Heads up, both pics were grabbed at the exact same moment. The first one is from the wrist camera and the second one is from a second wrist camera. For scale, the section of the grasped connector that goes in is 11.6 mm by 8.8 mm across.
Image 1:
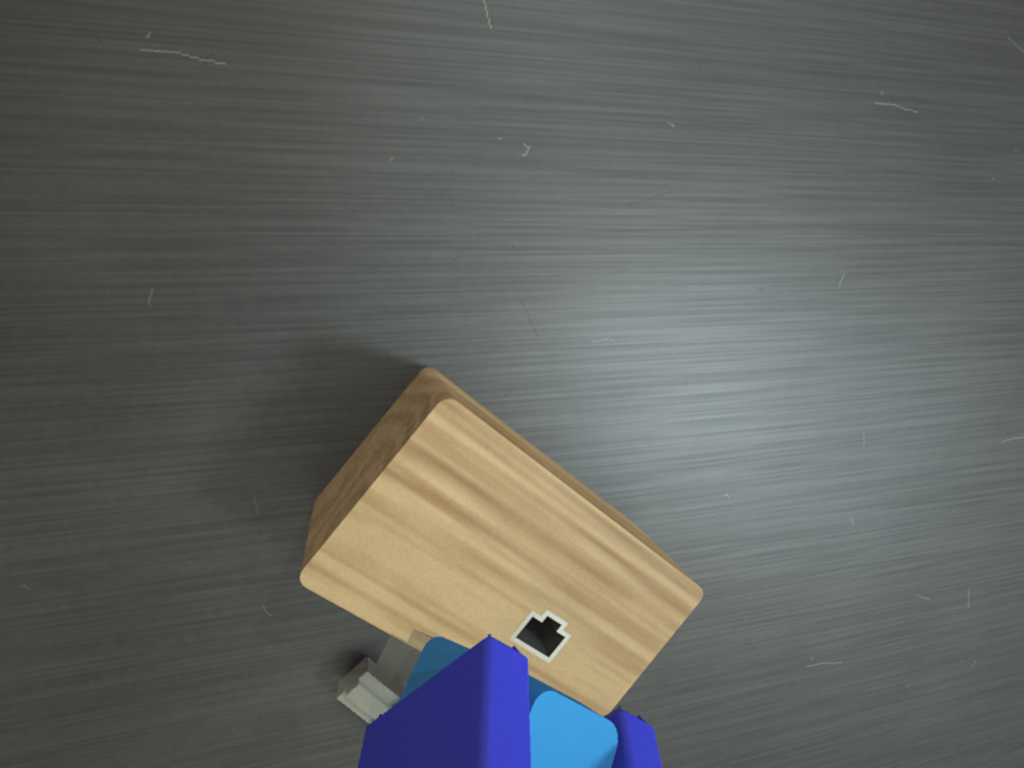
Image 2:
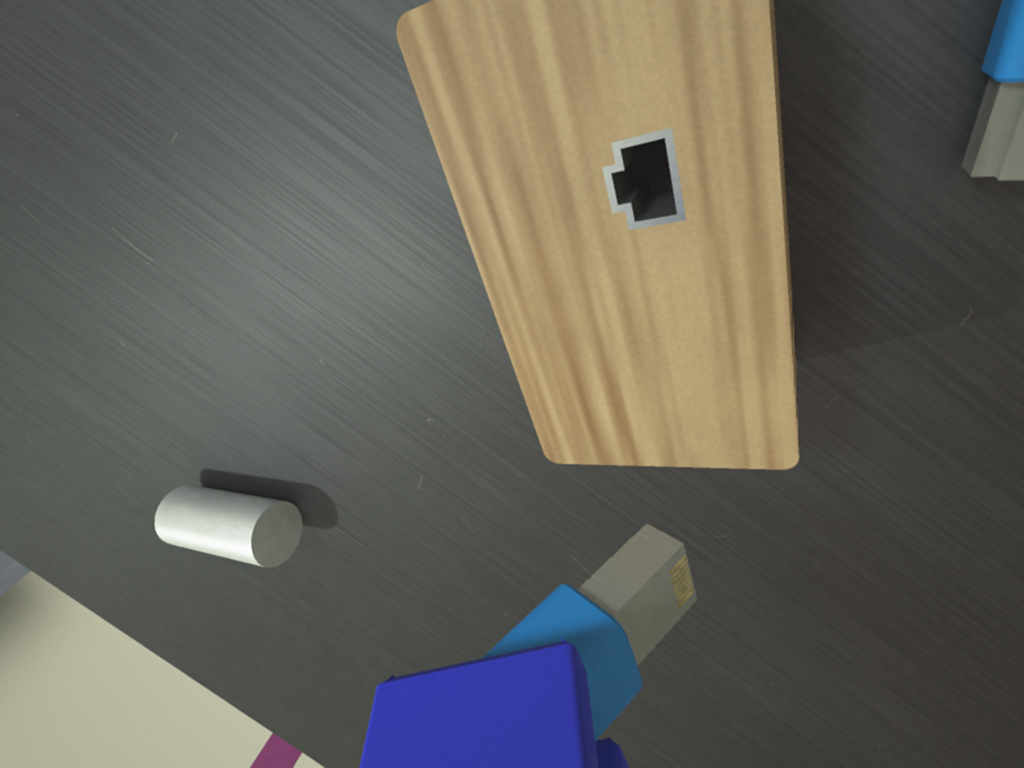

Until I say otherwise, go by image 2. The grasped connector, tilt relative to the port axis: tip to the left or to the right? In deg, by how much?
Right, 27 degrees
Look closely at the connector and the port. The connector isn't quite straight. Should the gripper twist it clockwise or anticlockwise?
clockwise
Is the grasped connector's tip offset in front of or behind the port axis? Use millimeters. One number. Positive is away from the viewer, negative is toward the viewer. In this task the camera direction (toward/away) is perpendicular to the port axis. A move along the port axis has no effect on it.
40.7
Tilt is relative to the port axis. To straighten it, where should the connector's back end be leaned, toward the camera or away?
It should be leaned toward the camera.
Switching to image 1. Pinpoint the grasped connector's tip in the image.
[409, 667]
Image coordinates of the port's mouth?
[540, 637]
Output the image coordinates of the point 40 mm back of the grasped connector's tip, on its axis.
[550, 752]
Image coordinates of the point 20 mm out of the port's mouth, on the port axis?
[568, 695]
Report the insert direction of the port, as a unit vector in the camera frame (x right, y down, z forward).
[-0.25, -0.20, 0.95]
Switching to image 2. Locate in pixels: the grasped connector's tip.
[672, 560]
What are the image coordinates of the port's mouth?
[649, 182]
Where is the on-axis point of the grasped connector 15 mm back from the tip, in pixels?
[603, 632]
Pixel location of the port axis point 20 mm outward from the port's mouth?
[621, 228]
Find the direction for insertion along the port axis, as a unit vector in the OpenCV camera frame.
[0.36, -0.56, 0.74]
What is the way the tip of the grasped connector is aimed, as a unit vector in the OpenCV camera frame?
[0.75, -0.51, 0.43]
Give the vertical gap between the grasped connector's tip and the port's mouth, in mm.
36.6 mm
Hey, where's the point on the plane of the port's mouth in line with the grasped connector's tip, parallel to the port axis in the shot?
[700, 409]
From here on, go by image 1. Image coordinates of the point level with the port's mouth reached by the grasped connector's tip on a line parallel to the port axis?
[396, 556]
